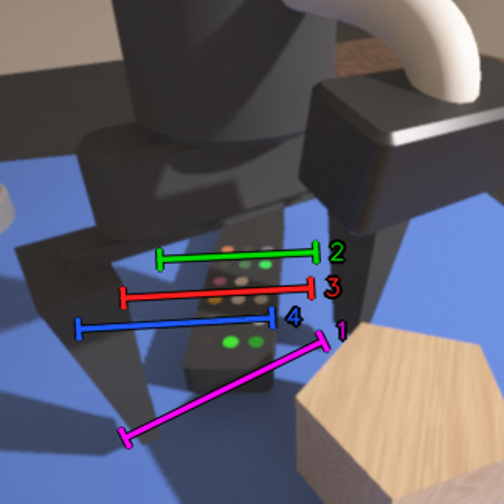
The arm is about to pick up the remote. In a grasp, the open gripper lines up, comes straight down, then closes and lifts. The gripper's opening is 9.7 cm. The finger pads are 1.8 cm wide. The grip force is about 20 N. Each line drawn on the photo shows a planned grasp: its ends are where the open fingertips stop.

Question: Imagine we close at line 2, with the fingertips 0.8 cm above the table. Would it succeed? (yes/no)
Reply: yes
